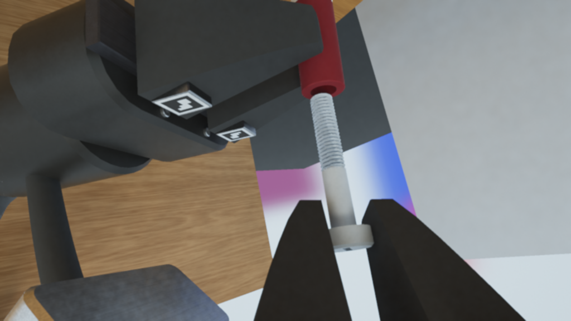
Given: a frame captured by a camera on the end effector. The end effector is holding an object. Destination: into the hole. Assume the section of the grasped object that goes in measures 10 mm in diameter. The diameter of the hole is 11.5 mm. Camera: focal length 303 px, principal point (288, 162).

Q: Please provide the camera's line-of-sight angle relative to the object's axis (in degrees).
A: 57 degrees
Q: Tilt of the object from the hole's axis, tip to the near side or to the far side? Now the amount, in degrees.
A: Far side, 10 degrees
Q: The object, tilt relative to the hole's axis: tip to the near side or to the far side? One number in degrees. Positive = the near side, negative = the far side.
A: -10
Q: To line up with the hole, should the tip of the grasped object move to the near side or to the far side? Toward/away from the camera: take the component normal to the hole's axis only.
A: Near side
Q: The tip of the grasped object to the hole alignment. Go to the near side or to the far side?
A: Near side
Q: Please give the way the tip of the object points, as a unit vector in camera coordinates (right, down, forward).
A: [-0.11, -0.92, 0.37]
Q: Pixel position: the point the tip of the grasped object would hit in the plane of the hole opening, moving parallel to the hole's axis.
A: (320, 93)
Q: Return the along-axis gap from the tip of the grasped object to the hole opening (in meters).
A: 0.0025 m
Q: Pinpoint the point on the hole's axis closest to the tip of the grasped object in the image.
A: (324, 96)
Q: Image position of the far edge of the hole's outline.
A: (324, 96)
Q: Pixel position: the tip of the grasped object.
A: (320, 99)
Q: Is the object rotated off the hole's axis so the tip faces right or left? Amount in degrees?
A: Left, 2 degrees
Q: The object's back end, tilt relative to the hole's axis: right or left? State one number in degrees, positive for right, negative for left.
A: +2
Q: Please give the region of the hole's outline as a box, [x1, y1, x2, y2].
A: [310, 85, 336, 96]
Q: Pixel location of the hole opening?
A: (323, 91)
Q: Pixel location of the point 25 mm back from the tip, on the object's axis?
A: (330, 150)
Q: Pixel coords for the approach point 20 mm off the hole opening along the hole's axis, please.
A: (329, 135)
